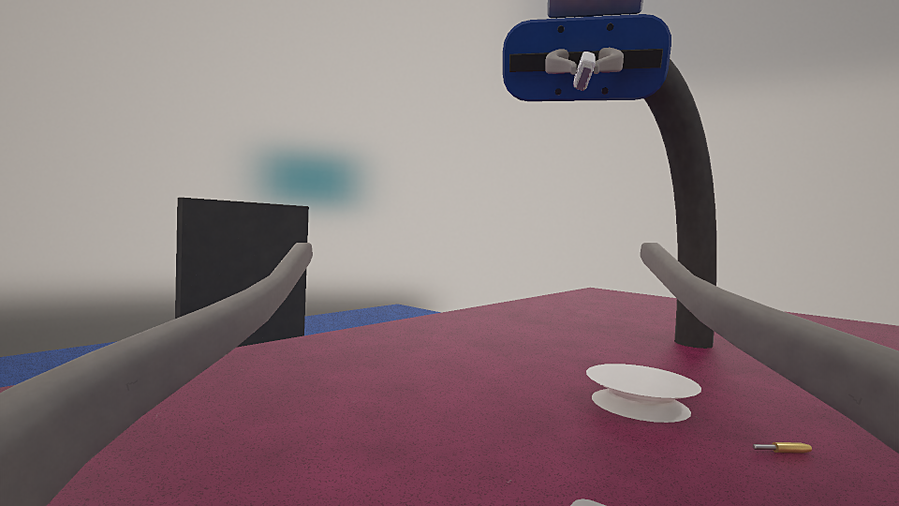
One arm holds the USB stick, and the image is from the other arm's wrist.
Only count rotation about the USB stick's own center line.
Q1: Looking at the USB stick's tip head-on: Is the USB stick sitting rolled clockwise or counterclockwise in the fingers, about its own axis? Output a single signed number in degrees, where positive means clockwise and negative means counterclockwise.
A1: +18
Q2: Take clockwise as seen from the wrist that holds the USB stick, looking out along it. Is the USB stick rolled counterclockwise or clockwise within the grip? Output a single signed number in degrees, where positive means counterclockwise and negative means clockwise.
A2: +18
